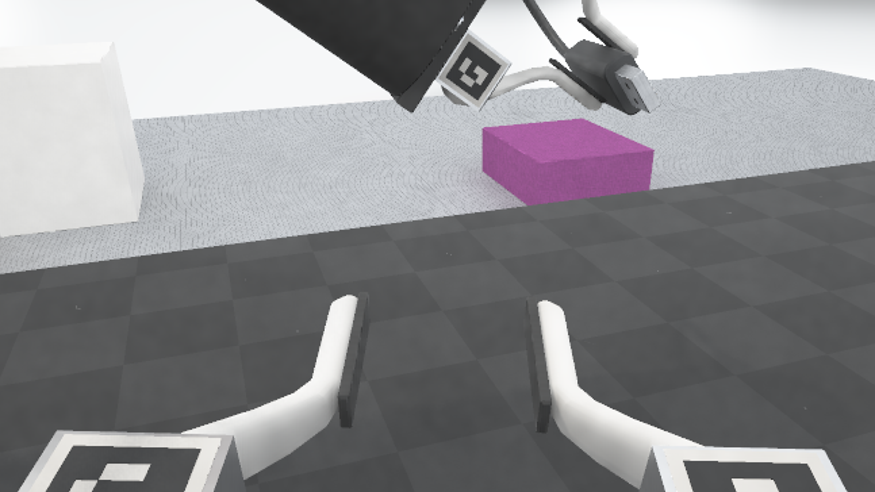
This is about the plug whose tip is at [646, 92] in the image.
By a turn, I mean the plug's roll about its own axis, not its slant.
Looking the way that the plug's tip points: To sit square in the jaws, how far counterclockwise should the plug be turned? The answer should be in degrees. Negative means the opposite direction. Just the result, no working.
-18
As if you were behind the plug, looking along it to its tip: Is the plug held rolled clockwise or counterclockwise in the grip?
Counterclockwise
